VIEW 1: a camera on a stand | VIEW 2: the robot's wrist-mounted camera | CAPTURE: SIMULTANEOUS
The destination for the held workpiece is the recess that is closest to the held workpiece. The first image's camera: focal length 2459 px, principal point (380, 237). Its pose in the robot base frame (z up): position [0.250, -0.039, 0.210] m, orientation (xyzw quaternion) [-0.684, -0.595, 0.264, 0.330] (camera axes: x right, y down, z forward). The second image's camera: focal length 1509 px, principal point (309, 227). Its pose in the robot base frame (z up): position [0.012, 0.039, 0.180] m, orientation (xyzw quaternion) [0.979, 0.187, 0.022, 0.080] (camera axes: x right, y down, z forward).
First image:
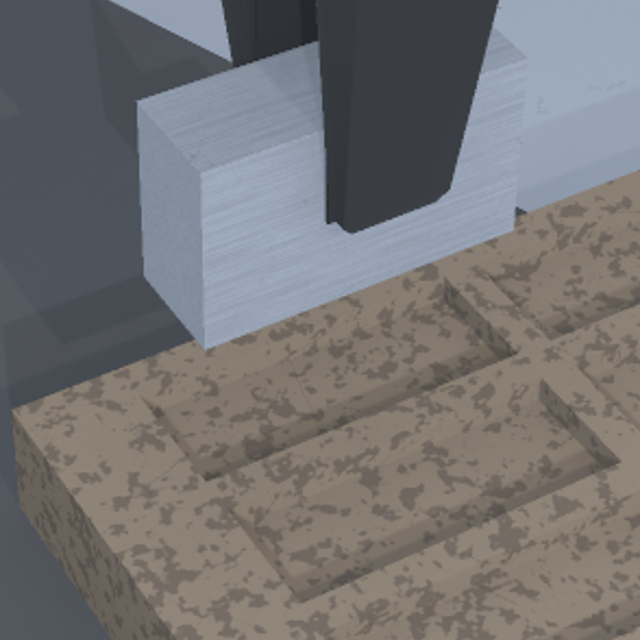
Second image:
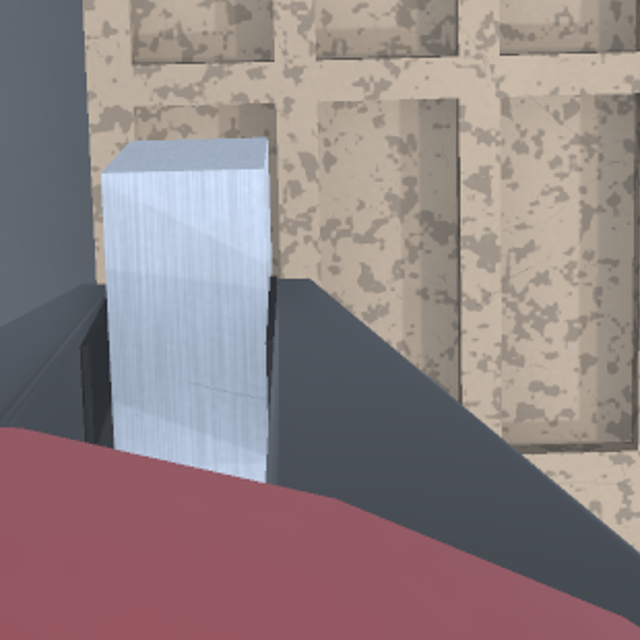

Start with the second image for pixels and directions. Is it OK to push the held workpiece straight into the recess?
Yes. It's lined up and straight, so guide it straight in.
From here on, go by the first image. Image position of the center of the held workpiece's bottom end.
(331, 253)
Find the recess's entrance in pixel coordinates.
(331, 374)
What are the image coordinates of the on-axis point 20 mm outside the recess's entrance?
(334, 258)
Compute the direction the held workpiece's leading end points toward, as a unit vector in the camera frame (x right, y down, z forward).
[-0.03, 0.76, 0.64]
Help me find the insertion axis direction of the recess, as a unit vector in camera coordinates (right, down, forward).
[-0.03, 0.77, 0.64]
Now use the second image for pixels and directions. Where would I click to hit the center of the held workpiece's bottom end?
(206, 332)
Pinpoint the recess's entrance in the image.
(211, 287)
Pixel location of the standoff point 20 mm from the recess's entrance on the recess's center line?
(202, 322)
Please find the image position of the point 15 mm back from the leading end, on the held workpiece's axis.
(198, 365)
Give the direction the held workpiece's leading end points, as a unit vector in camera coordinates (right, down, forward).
[-0.01, -0.17, 0.99]
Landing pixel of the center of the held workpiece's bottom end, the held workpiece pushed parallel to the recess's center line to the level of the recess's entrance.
(215, 293)
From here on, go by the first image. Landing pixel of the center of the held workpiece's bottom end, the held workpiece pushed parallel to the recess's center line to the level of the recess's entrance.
(328, 378)
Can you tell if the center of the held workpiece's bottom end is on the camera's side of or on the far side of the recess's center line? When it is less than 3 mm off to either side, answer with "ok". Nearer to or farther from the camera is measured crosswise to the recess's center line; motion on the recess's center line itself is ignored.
ok
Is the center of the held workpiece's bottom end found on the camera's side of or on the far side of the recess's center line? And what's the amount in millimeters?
1 mm to the camera's side
